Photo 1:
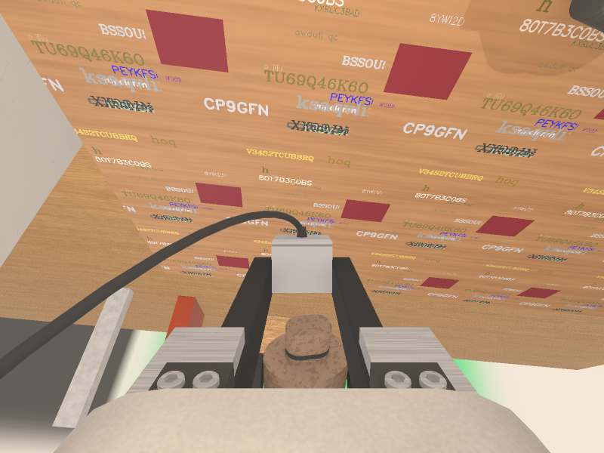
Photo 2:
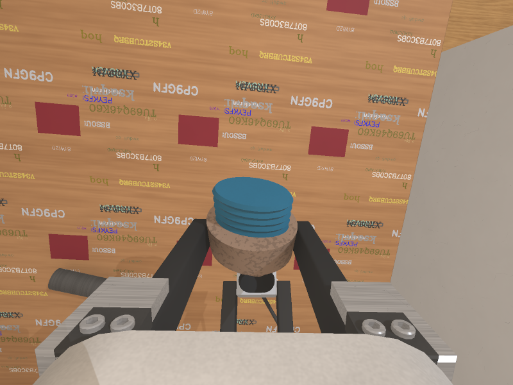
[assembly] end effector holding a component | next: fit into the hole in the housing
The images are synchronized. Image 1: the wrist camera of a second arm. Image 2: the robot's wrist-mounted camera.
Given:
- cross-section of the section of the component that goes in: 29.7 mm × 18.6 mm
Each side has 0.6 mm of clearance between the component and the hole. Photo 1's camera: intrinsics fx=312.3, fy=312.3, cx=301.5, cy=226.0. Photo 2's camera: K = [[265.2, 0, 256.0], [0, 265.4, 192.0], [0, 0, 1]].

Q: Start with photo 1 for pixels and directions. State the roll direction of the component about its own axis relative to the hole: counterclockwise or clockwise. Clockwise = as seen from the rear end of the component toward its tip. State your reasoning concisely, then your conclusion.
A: Across its tip, its midline runs from (286, 326) to (330, 322)
Matched to the hole, that would run from (286, 323) to (330, 325)
So it's rolled about 11° clockwise
Answer: clockwise
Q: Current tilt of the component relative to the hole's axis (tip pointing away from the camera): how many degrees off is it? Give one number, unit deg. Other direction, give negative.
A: -20
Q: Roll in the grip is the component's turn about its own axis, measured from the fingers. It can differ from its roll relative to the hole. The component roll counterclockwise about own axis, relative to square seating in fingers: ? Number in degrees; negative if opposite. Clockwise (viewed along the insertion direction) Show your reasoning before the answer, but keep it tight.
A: Across its tip, its midline runs from (286, 326) to (330, 322)
Square in the fingers, that would run from (286, 323) to (330, 325)
So it's rolled about 10° clockwise
Answer: -10
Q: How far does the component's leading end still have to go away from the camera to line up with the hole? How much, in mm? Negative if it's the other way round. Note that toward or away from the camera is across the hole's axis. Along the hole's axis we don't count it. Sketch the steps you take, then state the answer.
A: Tip at (308, 324), hole at (301, 287)
Gap along the axis ≈ 26.6 mm
Pushed straight in, it lands at (308, 283)
Its miss has a component of 3.7 px farther from the camera
Scale that way ≈ 0.46 px/mm
Offset = 3.7 / 0.46 = 8.0 mm
Answer: -8.0
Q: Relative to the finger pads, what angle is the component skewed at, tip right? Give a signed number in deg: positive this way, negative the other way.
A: 0
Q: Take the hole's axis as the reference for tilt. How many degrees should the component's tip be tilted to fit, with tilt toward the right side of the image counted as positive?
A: -2°
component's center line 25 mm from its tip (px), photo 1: (306, 353)
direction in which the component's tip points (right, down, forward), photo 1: [0.04, -0.90, -0.43]
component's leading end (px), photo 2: (250, 264)
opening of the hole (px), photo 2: (256, 280)
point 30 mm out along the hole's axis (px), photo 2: (256, 274)
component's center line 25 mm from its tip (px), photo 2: (251, 246)
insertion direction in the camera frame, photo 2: [0.01, 0.43, 0.90]
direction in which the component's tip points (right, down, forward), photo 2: [-0.03, 0.72, 0.70]
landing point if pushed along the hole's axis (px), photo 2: (251, 270)
